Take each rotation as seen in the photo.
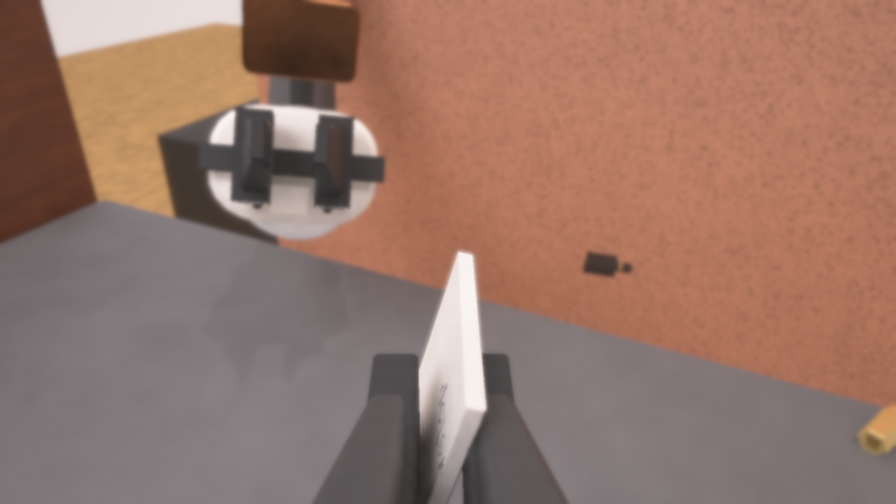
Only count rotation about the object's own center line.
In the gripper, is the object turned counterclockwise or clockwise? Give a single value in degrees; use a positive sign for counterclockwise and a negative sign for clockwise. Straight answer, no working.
-15

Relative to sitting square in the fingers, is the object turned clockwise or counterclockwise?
clockwise
